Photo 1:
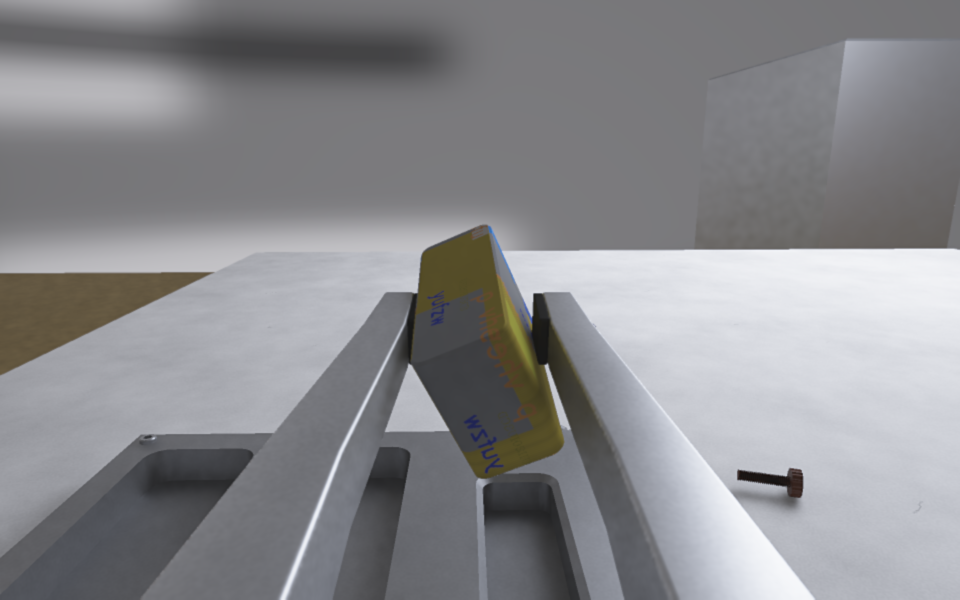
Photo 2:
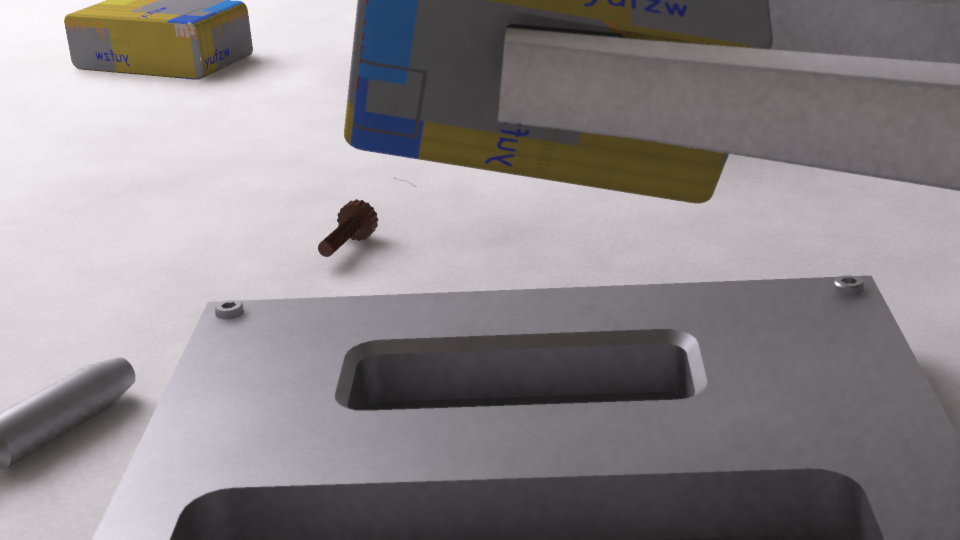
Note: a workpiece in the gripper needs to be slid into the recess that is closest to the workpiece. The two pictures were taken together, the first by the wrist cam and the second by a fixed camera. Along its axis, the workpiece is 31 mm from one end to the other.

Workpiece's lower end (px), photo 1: (508, 386)
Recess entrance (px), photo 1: (525, 534)
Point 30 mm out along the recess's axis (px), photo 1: (527, 432)
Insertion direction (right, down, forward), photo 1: [0.00, 0.97, 0.24]
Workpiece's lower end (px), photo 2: (531, 135)
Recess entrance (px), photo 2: (520, 368)
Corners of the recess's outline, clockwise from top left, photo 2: (358, 345), (684, 333), (698, 392), (343, 405)
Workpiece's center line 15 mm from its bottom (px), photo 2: (549, 62)
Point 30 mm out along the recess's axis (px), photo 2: (511, 209)
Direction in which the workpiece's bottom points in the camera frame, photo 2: [-0.15, 0.65, 0.74]
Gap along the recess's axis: 44.5 mm
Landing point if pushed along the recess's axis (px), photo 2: (542, 381)
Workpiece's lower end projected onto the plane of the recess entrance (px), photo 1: (506, 544)
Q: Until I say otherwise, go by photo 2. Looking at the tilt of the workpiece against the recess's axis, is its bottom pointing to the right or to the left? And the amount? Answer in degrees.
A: 12 degrees left
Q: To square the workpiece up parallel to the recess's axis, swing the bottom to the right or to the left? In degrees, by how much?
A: 12 degrees right
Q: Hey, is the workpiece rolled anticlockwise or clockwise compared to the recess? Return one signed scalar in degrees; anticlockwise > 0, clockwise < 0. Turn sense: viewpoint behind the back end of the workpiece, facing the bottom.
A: -1
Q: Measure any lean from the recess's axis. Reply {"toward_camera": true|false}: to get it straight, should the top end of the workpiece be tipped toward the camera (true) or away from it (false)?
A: {"toward_camera": false}
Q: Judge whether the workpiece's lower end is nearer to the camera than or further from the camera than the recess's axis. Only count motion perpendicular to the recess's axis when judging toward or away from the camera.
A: Nearer
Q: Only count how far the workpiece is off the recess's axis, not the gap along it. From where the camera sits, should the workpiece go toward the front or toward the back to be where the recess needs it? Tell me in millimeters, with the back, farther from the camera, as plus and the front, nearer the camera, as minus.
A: +5.3 mm
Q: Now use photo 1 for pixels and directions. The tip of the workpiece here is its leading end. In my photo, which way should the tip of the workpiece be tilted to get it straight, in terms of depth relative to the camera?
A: Toward the camera
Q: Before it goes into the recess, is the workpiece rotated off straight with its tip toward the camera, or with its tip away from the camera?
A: It's rotated with its tip away from the camera.
